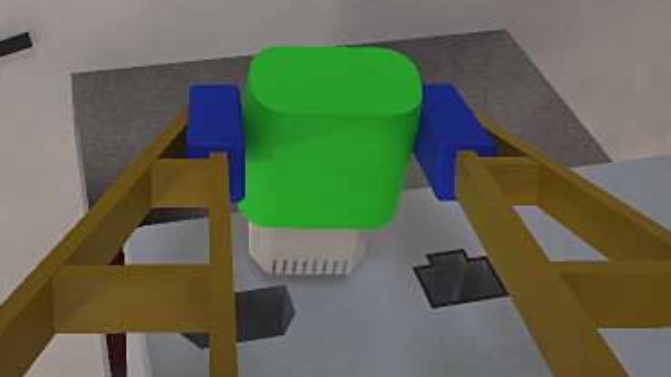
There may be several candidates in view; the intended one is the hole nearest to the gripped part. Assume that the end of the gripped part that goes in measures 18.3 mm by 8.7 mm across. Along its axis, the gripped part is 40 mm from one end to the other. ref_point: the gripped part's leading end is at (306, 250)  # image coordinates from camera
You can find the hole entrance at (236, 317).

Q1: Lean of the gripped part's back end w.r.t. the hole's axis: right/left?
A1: right
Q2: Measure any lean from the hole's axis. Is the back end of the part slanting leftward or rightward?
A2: It slants rightward.
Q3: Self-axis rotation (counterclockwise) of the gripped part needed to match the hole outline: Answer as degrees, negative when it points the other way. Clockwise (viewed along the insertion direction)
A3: 11.3
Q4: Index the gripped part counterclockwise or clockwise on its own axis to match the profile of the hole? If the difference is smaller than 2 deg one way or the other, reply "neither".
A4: counterclockwise
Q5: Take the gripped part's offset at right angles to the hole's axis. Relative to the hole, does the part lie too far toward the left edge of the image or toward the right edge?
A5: It lies too far toward the right edge.
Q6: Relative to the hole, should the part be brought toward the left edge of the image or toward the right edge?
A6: It should be brought toward the left edge.
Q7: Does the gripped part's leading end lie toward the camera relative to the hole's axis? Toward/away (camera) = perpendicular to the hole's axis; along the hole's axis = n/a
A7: no
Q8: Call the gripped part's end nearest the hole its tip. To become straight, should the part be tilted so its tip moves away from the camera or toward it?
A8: It should be tilted so its tip moves toward the camera.
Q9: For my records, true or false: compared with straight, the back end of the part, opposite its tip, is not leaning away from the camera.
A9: True
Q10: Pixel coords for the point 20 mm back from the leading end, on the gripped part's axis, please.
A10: (319, 172)
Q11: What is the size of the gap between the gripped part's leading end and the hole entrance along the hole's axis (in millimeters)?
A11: 8.0
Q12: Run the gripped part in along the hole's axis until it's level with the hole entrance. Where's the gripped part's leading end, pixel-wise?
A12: (302, 284)
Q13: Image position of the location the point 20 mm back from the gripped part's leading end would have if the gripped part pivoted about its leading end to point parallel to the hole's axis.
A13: (316, 156)
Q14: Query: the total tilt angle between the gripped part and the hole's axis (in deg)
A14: 9.4
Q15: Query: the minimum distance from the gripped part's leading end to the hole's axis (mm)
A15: 12.9
